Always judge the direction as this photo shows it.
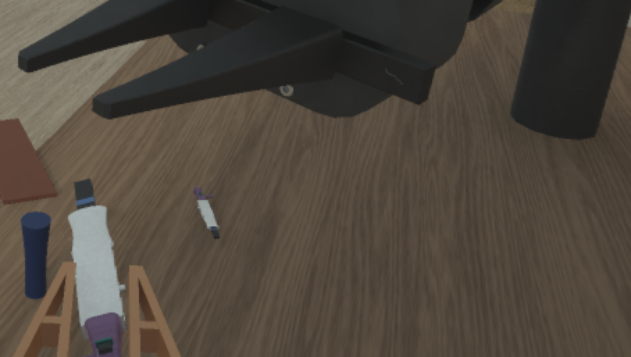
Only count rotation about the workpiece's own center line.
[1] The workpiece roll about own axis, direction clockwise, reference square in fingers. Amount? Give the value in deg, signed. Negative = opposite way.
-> -15
